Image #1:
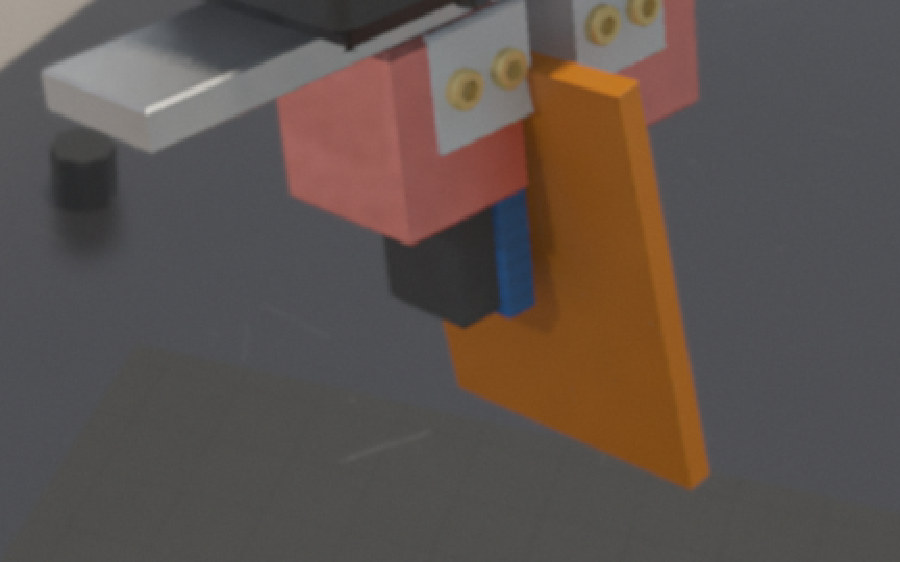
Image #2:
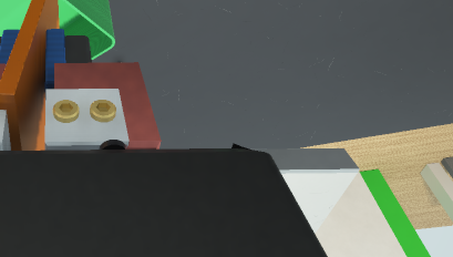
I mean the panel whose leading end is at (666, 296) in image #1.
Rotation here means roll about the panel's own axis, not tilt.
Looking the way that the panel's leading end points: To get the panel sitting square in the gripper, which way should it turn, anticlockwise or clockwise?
anticlockwise
